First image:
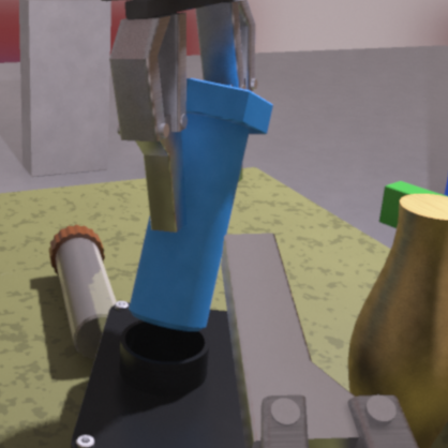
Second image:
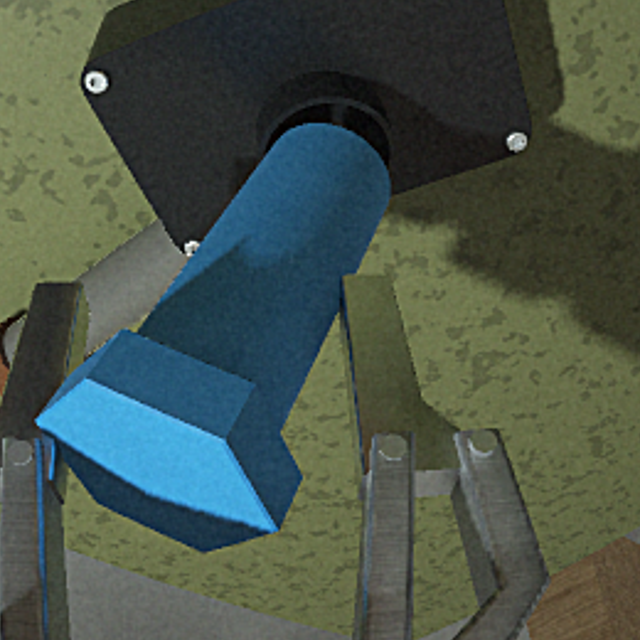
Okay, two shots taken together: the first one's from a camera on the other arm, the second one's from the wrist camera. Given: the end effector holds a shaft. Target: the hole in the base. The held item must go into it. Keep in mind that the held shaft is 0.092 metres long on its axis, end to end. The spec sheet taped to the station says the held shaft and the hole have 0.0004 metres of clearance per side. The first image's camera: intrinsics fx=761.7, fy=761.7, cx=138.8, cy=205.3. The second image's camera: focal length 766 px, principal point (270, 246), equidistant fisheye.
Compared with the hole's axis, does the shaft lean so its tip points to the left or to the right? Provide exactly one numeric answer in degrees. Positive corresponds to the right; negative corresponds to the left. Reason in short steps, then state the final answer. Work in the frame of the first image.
Tip at (166, 322)
50 mm back along its center line: (194, 197)
If it were straight, that would be at (172, 202)
The difference has a component of 21.6 px to the right
At about 2.65 px/mm, that's 21.6 / 2.65 = 8.2 mm
Its tail end leans asin(8.2 / 50) = 9° that way, so its tip points to the left
So: -9
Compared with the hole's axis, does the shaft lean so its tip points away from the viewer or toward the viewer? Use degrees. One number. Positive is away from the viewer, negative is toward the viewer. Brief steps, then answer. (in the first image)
If it were straight, the shaft would be seen about 60° from end-on
It's seen about 82° from end-on
Its tail end leans 82 - 60 = 22° away from the viewer, so its tip points toward the viewer
So: -22
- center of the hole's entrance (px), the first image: (164, 339)
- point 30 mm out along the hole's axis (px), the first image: (168, 271)
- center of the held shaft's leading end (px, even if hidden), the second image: (330, 175)
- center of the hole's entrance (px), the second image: (327, 158)
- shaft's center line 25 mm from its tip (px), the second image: (295, 235)
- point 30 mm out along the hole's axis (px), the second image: (340, 232)
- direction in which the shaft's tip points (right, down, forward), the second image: [0.37, -0.59, 0.72]
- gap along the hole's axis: 7.9 mm
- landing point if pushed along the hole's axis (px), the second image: (327, 157)
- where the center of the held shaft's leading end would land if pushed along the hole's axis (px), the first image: (165, 339)
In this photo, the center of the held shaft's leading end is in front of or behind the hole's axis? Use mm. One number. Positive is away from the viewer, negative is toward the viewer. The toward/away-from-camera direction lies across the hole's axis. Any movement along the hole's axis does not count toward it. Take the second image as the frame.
-0.1
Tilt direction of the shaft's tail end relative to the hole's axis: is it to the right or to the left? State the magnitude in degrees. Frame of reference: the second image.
left, 23°
